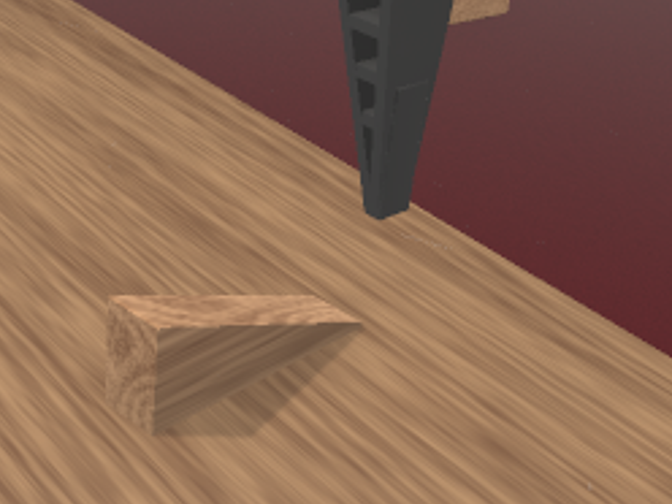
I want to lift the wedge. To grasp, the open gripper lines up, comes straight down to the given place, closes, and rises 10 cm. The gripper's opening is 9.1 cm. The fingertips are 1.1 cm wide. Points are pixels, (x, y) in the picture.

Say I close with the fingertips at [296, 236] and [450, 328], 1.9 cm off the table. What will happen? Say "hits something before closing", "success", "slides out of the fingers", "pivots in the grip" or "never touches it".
never touches it
